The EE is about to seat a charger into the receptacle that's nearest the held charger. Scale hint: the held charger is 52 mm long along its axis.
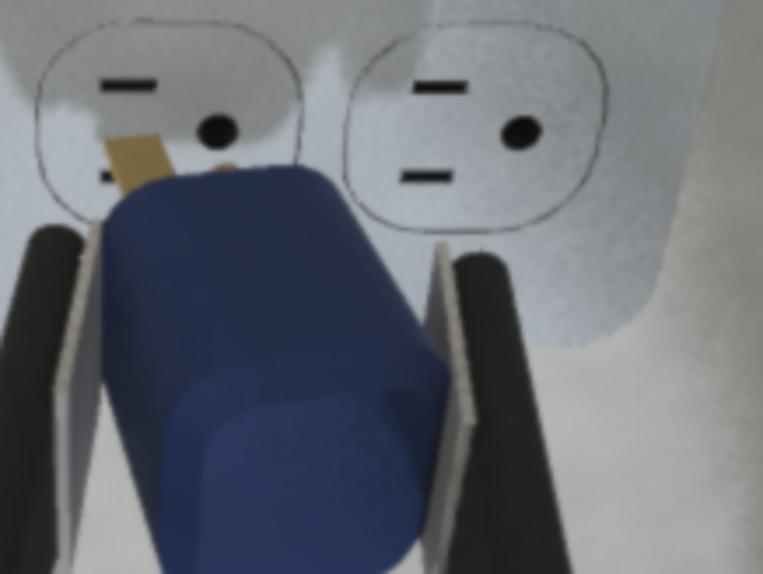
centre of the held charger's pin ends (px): [172, 183]
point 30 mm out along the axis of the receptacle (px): [182, 277]
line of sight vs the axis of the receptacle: 30°
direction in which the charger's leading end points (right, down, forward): [-0.25, -0.55, 0.80]
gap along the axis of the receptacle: 11.9 mm
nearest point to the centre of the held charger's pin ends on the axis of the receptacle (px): [174, 184]
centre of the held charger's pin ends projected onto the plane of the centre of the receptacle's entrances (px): [168, 131]
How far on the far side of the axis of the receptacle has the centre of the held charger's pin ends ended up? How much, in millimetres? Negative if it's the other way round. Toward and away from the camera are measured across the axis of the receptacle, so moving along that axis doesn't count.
-0.2
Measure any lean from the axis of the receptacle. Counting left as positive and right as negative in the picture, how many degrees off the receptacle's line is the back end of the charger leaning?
-11°
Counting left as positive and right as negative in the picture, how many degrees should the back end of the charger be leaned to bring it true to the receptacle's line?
11°
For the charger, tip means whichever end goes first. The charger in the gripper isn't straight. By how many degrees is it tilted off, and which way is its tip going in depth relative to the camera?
2°, tip toward the camera
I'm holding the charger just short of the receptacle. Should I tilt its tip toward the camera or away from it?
Away from the camera.
